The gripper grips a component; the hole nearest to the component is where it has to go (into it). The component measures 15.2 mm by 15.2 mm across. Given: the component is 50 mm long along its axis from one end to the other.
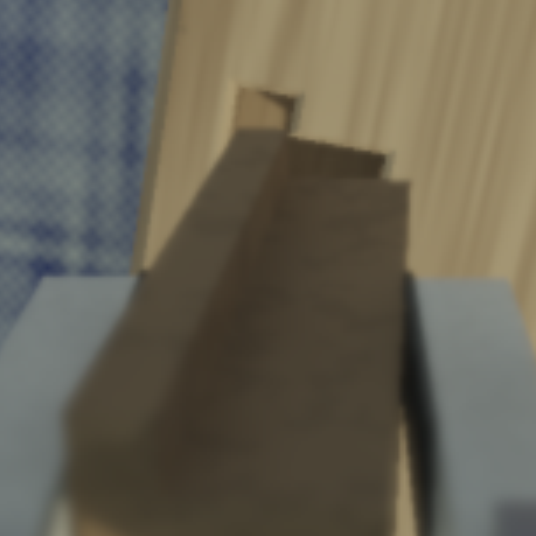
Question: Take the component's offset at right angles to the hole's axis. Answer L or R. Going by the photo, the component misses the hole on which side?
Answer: R
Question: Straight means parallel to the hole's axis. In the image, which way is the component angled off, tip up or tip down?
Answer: Tip up
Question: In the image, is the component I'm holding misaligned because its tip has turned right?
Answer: Yes
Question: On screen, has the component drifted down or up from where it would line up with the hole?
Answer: Up
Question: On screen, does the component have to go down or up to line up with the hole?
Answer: Down
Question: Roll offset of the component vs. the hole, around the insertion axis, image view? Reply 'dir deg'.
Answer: ccw 10
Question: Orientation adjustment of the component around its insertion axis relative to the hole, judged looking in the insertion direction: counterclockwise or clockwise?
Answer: clockwise
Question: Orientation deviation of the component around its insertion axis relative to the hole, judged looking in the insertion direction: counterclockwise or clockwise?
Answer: counterclockwise
